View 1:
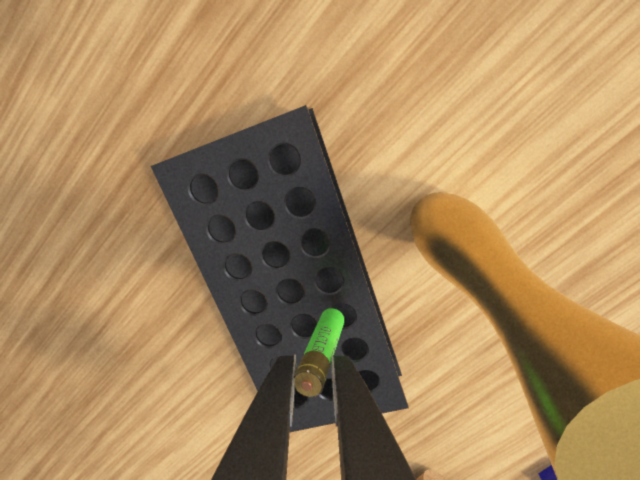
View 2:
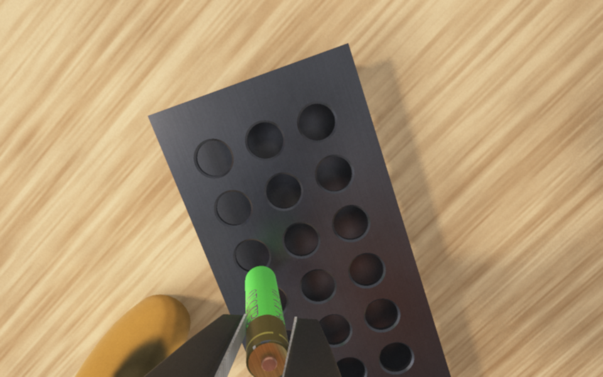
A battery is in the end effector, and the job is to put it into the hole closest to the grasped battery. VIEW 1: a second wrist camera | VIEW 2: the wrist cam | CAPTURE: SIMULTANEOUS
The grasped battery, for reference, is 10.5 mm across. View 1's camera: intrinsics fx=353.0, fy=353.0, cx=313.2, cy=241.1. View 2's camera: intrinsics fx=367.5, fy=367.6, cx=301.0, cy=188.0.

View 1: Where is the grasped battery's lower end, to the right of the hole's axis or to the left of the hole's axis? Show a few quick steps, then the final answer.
Leading end at (332, 318), hole at (342, 316)
Gap along the axis ≈ 10.0 mm
Pushed straight in, it lands at (333, 307)
Its miss has a component of 9.1 px to the left
Scale that way ≈ 2.11 px/mm
Offset = 9.1 / 2.11 = 4.3 mm
Answer: left
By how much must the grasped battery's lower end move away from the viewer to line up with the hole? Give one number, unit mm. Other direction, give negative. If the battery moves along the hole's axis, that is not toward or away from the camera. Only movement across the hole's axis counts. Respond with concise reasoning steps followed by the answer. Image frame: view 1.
View 1: leading end at (332, 318), hole at (342, 316)
View 2: leading end at (260, 279), hole at (252, 257)
Let g be the gap along the axis, d the offset away from view 1's camera, and s the offset to the right in view 1
s ≈ -4.3 mm
In view 1 it looks 1.1 mm out along the axis: 0.5 g + 0.87 d + 0.02 s = 1.1
In view 2 it looks 6.4 mm out along the axis: 0.37 g - 0.89 d + 0.27 s = 6.4
Solving: g = 10.0 mm, d = -4.4 mm
Answer: 4.4
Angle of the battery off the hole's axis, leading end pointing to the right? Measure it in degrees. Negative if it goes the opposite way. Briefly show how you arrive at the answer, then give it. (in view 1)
Leading end at (332, 318)
30 mm back along its center line: (317, 359)
If it were straight, that would be at (329, 360)
The difference has a component of 11.8 px to the left
At about 2.73 px/mm, that's 11.8 / 2.73 = 4.3 mm
Its back end leans asin(4.3 / 30) = 8° that way, so its leading end points to the right
Answer: 8
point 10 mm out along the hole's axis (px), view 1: (341, 327)
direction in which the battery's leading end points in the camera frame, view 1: [0.24, -0.29, 0.93]
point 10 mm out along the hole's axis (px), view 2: (248, 267)
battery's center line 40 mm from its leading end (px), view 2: (267, 350)
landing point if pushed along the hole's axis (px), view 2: (263, 268)
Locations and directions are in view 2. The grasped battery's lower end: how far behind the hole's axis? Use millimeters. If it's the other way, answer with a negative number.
3.2
